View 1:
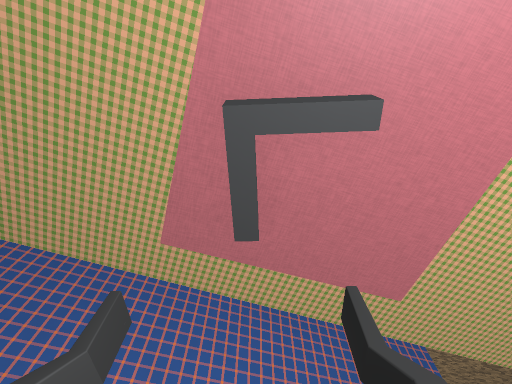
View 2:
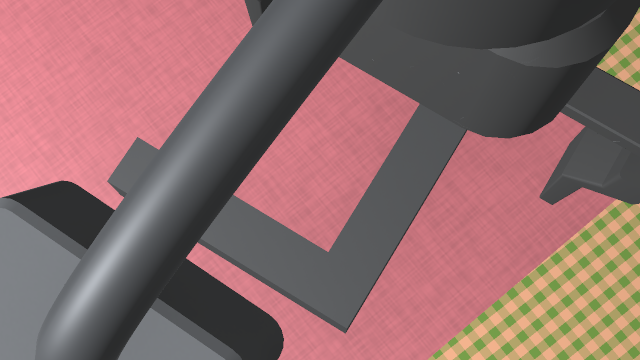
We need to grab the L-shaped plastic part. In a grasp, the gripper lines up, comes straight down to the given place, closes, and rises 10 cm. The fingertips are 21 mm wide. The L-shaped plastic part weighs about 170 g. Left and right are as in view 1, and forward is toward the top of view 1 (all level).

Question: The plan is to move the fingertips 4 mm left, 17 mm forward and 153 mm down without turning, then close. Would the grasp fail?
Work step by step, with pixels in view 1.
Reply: Open fingertips: [187, 158] and [295, 155]
Their height above the table: 26 mm
Way in: clear.
The fingers overlap it by 4 mm from their tips.
Width at the pads: 25 mm
Once gripped, the pads press on it head-on.
Weight: about 170 g
Center of mass: [272, 150], 30 mm horizontally from the middle of where it's gripped
The pads can hold that.
Answer: No

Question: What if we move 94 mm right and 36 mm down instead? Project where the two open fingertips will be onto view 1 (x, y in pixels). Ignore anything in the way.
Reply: [315, 257] and [492, 253]

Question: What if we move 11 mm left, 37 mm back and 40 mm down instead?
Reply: [147, 296] and [300, 293]

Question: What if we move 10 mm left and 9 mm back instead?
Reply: [109, 320] and [318, 316]

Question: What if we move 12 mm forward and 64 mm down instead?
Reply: [164, 212] and [318, 208]

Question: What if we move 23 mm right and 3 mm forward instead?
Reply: [174, 303] and [393, 299]

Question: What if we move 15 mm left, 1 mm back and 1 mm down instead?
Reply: [97, 305] and [310, 301]

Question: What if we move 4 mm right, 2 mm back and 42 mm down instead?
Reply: [162, 251] and [329, 247]
